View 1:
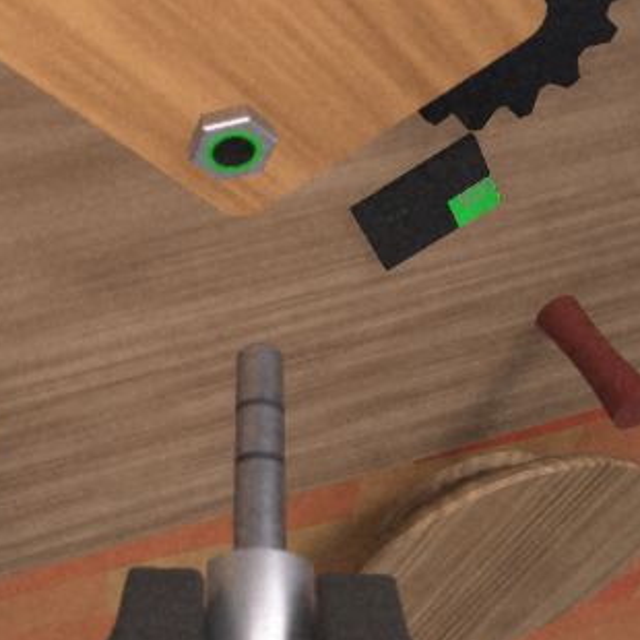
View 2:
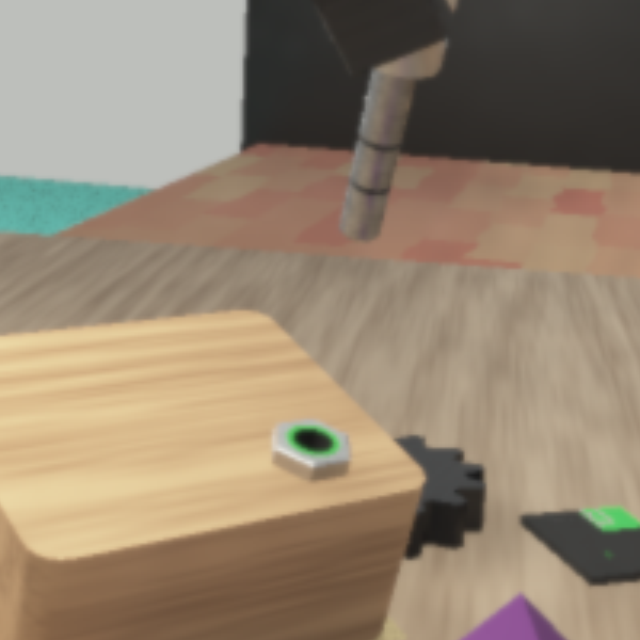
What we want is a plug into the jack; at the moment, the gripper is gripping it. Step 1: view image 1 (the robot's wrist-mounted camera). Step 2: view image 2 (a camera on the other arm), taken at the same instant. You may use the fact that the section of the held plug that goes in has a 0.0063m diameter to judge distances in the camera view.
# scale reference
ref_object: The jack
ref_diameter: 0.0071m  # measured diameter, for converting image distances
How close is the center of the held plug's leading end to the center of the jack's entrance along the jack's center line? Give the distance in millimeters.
38.3 mm
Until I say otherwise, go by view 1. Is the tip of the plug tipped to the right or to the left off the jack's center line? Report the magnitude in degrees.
7° right
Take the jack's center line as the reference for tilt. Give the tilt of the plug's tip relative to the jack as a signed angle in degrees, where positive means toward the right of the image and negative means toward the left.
+7°
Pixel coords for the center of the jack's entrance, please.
x=233, y=152
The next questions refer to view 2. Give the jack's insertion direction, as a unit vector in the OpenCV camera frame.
[-0.20, 0.88, 0.43]
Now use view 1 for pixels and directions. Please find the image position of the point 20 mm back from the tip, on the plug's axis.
x=259, y=488
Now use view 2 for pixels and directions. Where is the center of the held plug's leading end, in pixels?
x=358, y=234
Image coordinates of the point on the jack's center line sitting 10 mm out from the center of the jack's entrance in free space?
x=324, y=389
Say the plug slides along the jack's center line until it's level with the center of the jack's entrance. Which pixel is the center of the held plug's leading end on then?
x=310, y=441
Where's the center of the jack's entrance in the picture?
x=313, y=440
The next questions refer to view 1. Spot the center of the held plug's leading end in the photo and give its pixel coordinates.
x=259, y=351
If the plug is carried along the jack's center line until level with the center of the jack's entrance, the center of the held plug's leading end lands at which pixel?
x=230, y=151
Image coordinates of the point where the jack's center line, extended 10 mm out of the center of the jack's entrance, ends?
x=240, y=198
